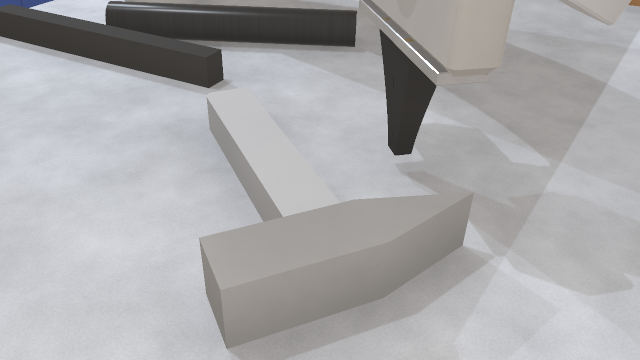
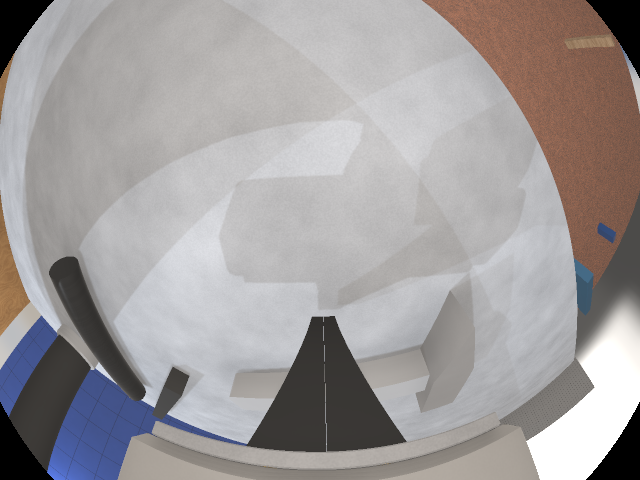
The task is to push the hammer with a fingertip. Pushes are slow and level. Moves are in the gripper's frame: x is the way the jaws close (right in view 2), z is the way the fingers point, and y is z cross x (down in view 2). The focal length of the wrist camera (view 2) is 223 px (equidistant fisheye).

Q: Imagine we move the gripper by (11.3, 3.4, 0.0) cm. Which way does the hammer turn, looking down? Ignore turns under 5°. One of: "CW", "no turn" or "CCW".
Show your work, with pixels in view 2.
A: The push goes from (323, 321) to (480, 334).
In view 2, it goes mostly right.
The center of mass is at (434, 373). Projected to the push's height, it's at (431, 367).
The push's line passes above the center of mass.
Pushing right, above the center of mass, turns it clockwise.
Answer: CW
